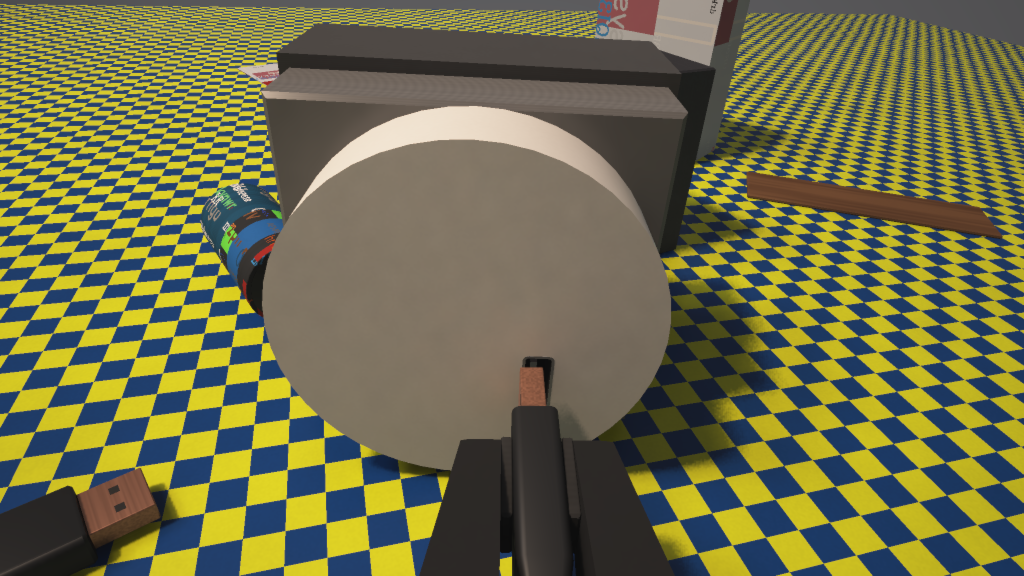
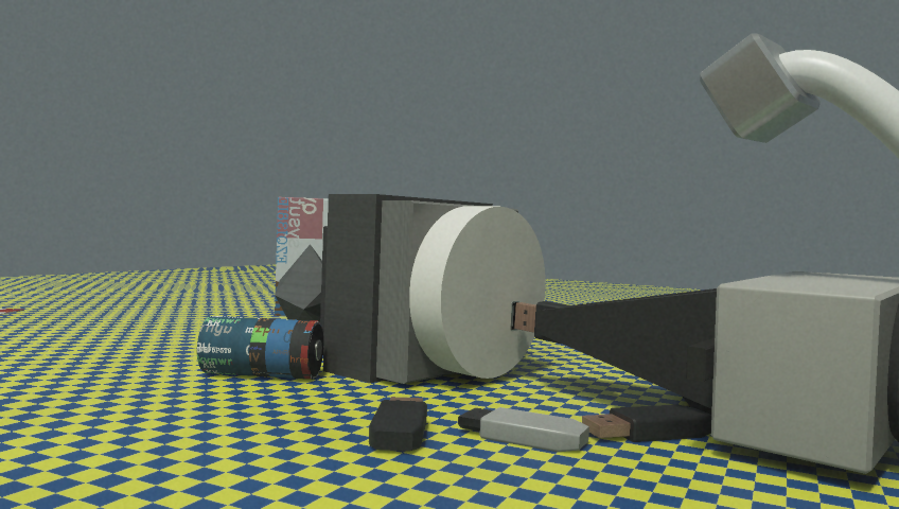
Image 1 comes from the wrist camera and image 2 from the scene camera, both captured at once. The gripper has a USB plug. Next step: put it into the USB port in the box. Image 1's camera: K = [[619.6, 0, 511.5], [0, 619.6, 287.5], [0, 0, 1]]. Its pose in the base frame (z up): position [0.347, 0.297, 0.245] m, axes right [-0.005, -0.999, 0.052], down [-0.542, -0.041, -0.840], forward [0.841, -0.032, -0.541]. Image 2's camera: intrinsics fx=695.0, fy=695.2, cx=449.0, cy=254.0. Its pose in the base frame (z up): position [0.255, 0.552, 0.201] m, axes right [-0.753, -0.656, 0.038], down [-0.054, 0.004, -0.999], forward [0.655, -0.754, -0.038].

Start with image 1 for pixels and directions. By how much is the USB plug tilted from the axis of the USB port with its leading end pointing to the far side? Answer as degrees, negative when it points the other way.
-3
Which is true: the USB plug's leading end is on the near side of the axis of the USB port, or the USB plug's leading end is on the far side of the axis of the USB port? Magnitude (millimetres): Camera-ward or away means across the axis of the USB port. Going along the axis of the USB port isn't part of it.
near side, 0.8 mm
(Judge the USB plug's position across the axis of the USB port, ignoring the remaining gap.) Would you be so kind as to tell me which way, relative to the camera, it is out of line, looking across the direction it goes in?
Toward the camera
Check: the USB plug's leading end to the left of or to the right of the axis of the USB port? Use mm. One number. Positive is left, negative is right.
1.3
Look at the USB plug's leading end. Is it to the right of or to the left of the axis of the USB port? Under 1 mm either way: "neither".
left
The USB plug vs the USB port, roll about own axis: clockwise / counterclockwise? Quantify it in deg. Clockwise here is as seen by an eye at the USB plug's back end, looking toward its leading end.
counterclockwise, 2 deg
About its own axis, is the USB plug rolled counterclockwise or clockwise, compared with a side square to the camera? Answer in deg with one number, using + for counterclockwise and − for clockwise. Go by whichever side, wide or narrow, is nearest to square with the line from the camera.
-5
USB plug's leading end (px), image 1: [530, 388]
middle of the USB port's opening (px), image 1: [536, 383]
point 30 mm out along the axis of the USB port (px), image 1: [543, 507]
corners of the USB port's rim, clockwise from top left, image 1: [525, 358], [552, 359], [546, 406], [521, 405]
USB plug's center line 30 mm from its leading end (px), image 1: [538, 523]
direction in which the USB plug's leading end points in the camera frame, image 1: [-0.02, -0.58, 0.81]
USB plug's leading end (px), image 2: [517, 315]
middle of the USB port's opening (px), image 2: [515, 315]
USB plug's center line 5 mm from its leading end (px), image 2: [526, 317]
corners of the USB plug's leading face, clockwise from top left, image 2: [515, 302], [521, 302], [519, 327], [514, 328]
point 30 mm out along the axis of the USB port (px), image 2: [570, 323]
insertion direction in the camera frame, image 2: [-0.75, -0.05, 0.66]
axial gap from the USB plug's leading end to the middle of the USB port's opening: 2.5 mm
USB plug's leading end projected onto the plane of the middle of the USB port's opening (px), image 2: [513, 314]
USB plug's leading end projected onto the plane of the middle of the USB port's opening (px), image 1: [529, 380]
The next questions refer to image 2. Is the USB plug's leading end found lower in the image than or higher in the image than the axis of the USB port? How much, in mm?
higher, 0.5 mm
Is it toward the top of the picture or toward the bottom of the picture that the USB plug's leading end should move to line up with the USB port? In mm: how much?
down, 0.5 mm
